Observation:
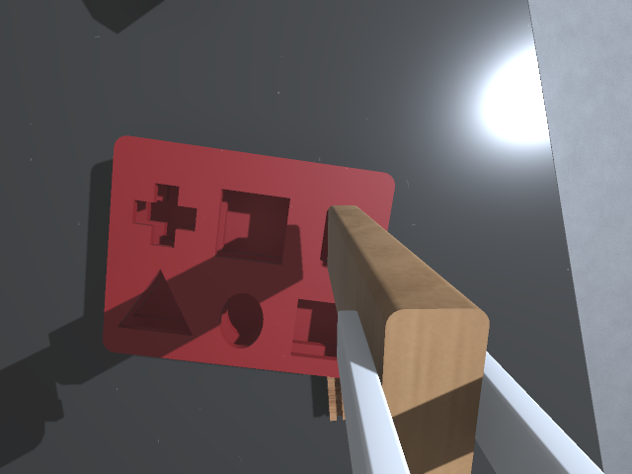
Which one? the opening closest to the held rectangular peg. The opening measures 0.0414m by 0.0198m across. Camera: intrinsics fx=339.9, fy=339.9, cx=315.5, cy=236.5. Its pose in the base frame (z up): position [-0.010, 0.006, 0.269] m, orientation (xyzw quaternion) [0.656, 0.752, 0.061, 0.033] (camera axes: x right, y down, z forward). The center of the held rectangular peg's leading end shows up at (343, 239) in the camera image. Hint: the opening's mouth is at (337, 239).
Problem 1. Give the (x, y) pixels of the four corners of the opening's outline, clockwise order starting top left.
(327, 206), (356, 210), (347, 270), (318, 266)

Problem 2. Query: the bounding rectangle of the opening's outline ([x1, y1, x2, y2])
[318, 206, 356, 270]

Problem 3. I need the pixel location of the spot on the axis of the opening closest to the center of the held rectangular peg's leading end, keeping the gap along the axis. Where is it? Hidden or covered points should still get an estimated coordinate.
(343, 248)

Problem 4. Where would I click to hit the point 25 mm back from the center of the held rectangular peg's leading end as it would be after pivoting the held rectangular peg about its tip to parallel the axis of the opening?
(348, 246)

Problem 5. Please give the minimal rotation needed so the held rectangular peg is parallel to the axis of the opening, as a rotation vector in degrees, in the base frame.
[1, -4, 0]

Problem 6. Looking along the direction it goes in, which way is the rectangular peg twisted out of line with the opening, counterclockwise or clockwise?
It's twisted 8° counterclockwise out of line.

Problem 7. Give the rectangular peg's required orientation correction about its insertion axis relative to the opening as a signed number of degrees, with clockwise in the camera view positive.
8°

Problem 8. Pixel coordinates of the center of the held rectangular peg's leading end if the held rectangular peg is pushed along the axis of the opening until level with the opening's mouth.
(337, 231)

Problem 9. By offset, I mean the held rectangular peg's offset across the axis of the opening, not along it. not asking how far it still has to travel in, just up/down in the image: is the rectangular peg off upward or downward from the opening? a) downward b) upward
b

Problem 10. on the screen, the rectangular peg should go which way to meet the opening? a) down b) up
a

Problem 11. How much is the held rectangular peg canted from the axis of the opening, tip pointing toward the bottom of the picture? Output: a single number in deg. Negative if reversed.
-5

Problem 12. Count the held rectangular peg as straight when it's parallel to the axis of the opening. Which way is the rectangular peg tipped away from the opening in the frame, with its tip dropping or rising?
rising
